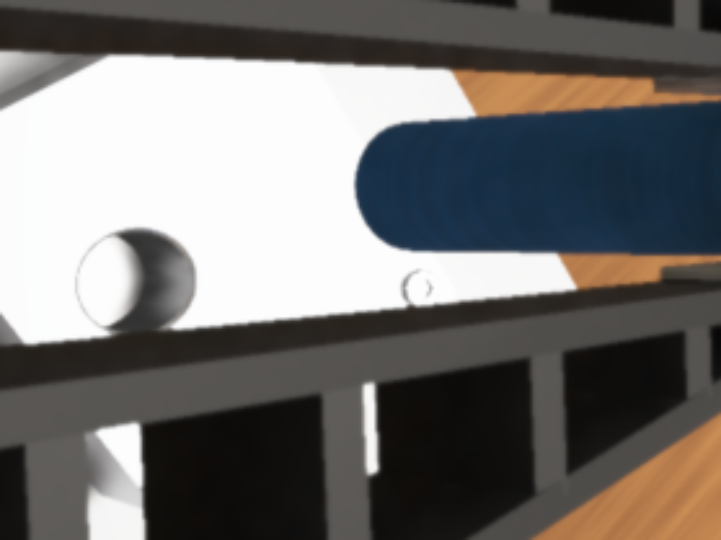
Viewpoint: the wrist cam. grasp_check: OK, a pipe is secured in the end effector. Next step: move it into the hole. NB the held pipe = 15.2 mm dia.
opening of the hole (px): x=138, y=282
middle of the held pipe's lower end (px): x=413, y=186
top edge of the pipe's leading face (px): x=414, y=121
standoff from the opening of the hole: 80.9 mm
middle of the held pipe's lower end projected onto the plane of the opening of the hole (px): x=142, y=197
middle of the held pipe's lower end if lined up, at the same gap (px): x=408, y=298

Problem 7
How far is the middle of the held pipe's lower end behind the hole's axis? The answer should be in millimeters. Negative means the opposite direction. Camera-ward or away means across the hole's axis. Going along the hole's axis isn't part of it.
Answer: 0.4

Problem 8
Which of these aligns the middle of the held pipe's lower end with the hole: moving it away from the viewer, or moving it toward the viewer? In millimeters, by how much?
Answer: 0.4 mm toward

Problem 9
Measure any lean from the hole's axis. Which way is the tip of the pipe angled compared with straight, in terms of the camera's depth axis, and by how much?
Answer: Toward the camera, 7°

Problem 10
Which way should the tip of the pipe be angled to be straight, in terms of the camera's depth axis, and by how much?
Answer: Away from the camera, 7°
